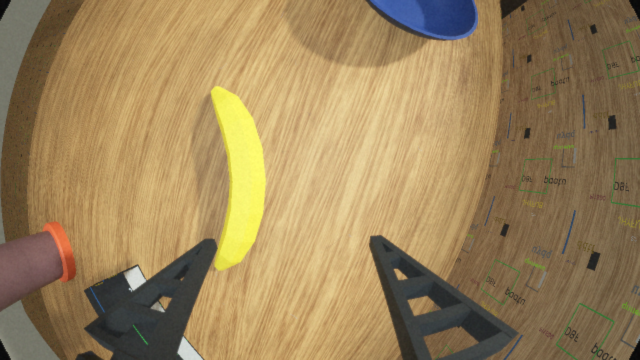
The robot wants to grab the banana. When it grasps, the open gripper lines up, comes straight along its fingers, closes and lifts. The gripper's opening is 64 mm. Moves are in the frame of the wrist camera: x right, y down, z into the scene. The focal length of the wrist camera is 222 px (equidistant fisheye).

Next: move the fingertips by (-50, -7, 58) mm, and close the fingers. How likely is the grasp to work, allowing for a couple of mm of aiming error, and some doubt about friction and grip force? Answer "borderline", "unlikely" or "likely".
borderline
